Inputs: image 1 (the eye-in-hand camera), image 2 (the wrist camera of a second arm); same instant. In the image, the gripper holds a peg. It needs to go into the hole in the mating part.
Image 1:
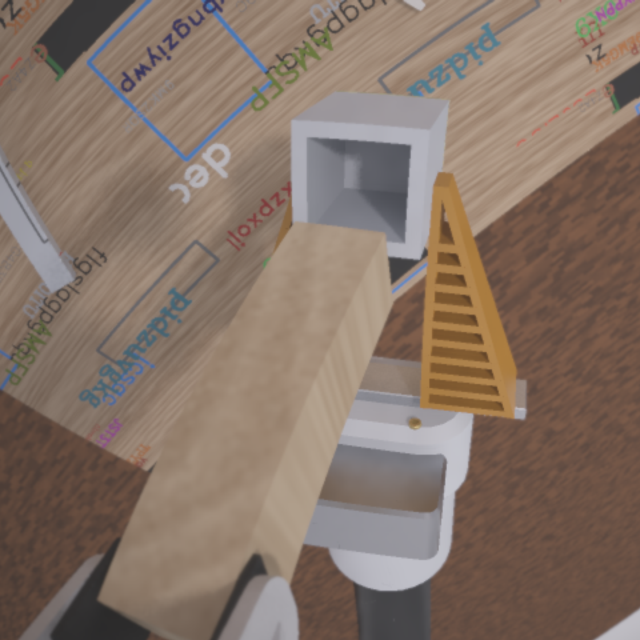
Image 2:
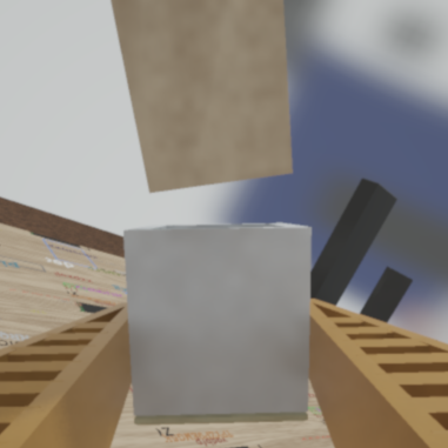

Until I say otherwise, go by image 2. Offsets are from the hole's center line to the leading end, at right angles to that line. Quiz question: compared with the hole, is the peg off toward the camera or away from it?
Toward it

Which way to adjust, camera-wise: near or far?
Far.

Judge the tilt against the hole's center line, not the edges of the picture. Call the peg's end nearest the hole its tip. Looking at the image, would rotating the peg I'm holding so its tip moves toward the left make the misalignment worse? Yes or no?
No

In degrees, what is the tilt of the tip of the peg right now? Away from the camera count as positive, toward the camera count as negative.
+15°

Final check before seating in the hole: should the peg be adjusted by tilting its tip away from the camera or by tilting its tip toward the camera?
It should be adjusted by tilting its tip 15° toward the camera.
